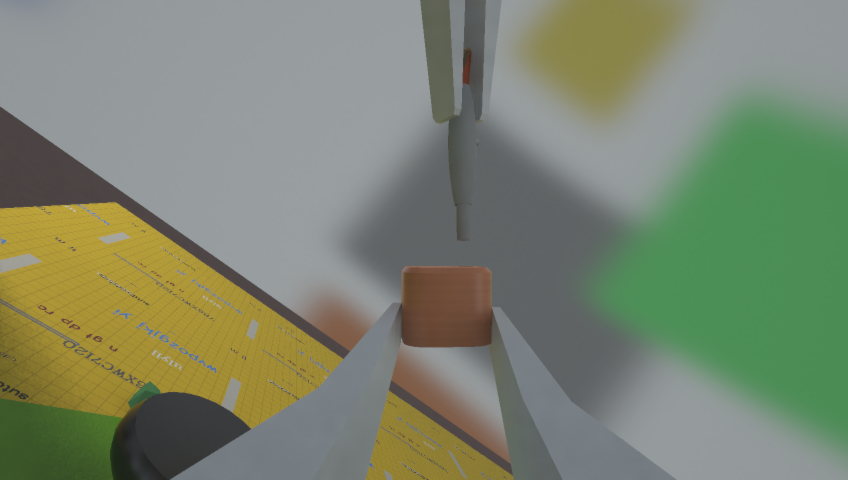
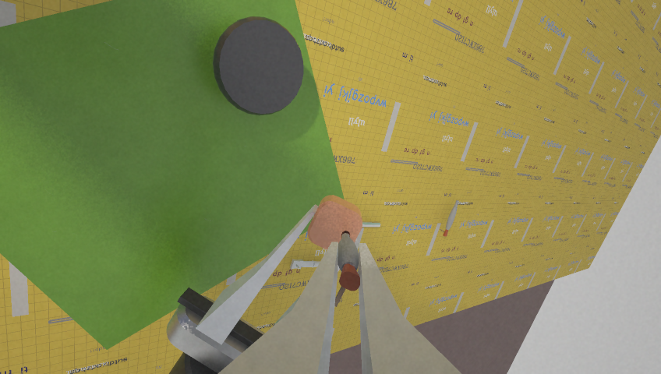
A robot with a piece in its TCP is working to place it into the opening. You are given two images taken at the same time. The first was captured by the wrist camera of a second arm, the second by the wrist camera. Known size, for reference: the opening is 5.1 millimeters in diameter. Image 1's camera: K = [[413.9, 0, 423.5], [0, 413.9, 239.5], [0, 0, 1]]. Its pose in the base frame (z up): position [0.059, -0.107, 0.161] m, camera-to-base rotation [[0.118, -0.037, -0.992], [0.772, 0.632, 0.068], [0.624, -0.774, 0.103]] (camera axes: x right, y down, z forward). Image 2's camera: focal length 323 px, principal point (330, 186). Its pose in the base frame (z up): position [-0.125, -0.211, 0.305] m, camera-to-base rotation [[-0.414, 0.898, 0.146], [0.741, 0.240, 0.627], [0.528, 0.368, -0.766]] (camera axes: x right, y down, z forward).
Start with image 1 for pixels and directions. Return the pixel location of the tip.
(463, 240)
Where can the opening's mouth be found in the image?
(466, 266)
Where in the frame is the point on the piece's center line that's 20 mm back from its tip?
(462, 181)
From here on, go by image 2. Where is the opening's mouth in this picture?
(345, 235)
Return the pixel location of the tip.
(345, 237)
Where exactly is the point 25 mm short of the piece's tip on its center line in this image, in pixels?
(346, 249)
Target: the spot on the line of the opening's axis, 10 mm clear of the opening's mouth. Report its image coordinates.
(345, 240)
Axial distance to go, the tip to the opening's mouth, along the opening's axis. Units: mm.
8.9 mm
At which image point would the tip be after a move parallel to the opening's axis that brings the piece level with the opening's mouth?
(345, 232)
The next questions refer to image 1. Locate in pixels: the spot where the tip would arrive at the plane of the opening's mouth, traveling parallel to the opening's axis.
(463, 266)
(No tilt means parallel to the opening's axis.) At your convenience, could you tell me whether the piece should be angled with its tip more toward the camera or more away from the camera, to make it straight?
Away
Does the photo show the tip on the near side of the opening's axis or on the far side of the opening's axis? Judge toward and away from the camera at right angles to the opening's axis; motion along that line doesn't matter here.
Far side
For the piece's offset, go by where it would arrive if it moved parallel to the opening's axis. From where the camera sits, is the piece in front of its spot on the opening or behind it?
behind
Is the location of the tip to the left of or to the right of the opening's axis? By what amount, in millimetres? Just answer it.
0.9 mm left
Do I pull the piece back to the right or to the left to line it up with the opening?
right
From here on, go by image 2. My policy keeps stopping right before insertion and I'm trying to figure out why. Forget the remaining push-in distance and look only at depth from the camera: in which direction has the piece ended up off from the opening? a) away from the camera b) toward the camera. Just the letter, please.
b
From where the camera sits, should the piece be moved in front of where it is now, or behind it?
behind
